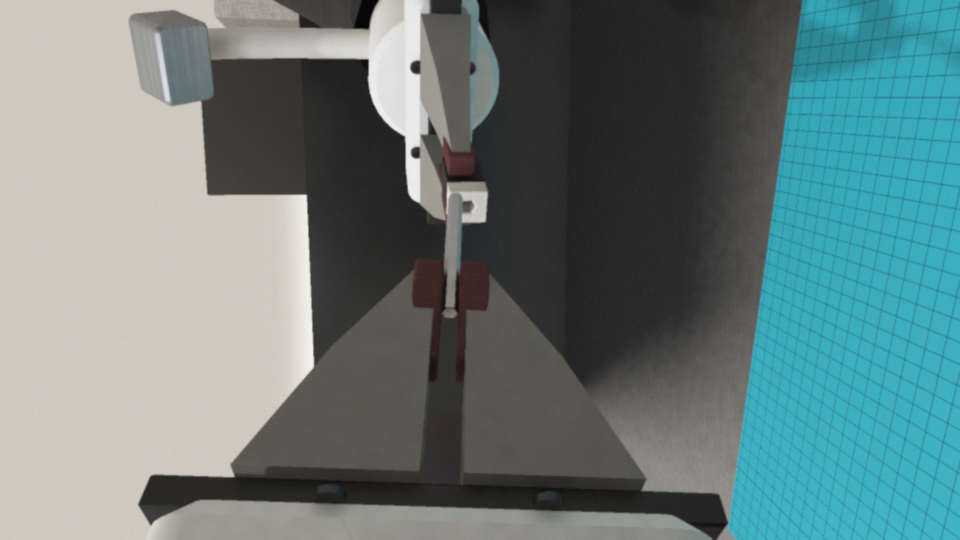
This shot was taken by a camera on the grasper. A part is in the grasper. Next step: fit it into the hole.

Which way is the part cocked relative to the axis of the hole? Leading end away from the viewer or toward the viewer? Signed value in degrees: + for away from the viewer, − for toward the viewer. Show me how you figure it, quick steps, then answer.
Leading end at [455, 197]
30 mm back along its center line: [452, 268]
If it were straight, that would be at [468, 257]
The difference has a component of 7.5 px away from the viewer
At about 3.33 px/mm, that's 7.5 / 3.33 = 2.3 mm
Its tail end leans asin(2.3 / 30) = 4° that way, so its leading end points toward the viewer
Answer: -4

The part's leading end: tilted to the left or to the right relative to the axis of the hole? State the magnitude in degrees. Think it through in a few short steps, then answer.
Leading end at [455, 197]
30 mm back along its center line: [452, 268]
If it were straight, that would be at [468, 257]
The difference has a component of 18.8 px to the left
At about 4.11 px/mm, that's 18.8 / 4.11 = 4.6 mm
Its tail end leans asin(4.6 / 30) = 9° that way, so its leading end points to the right
Answer: right, 9 degrees

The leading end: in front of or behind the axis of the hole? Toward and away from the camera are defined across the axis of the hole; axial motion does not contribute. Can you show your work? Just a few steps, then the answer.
Leading end at [455, 197], hole at [467, 207]
Gap along the axis ≈ 3.8 mm
Pushed straight in, it lands at [454, 190]
Its miss has a component of 19.4 px toward the viewer
Scale that way ≈ 3.02 px/mm
Offset = 19.4 / 3.02 = 6.4 mm
Answer: in front
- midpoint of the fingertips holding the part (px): [451, 272]
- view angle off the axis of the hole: 31 degrees
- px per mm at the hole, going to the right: 3.4
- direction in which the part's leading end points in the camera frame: [0.00, -0.67, 0.74]
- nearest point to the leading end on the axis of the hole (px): [469, 214]
